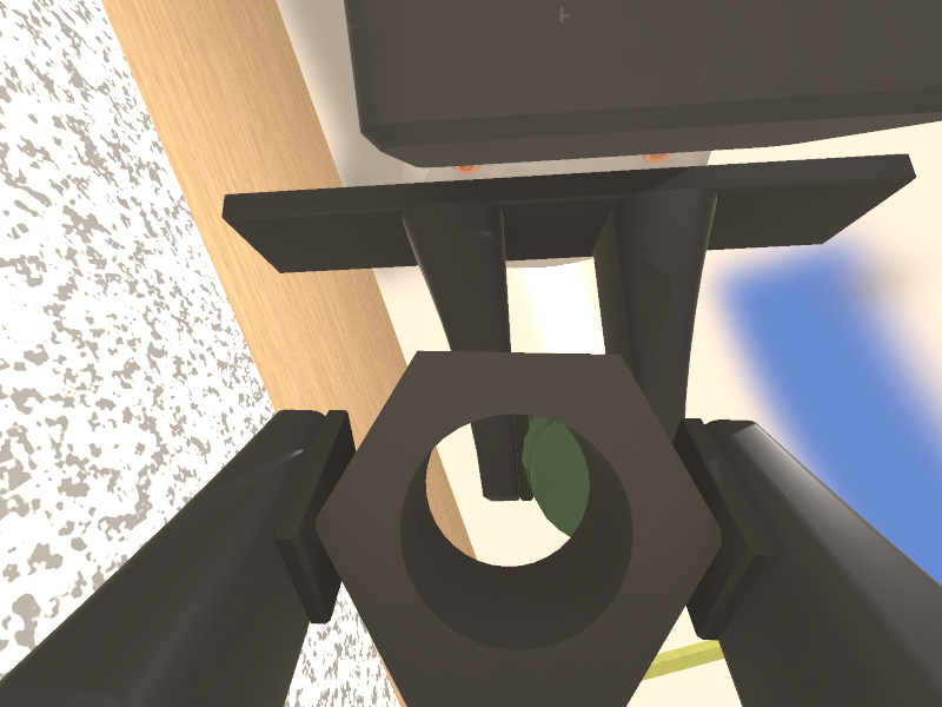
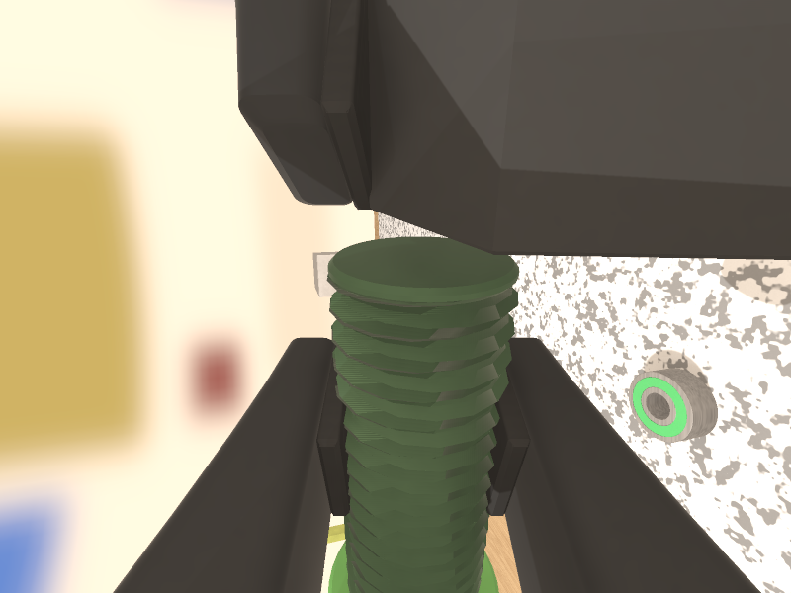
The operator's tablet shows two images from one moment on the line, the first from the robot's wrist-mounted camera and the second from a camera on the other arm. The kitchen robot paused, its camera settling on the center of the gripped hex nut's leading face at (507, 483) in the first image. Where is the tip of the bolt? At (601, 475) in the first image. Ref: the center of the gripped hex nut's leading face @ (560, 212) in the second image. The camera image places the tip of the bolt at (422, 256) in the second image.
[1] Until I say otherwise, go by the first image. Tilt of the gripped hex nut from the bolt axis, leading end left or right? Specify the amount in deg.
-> 0.0°
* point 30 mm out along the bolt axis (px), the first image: (712, 575)
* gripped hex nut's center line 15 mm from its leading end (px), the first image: (514, 523)
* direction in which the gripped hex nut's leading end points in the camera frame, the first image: [0.04, 0.04, 1.00]
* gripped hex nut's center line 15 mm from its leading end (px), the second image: (590, 26)
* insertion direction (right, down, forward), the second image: [0.00, 0.93, 0.38]
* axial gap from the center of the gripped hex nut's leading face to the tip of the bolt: 4.6 mm
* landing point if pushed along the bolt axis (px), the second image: (552, 258)
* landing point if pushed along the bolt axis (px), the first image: (505, 475)
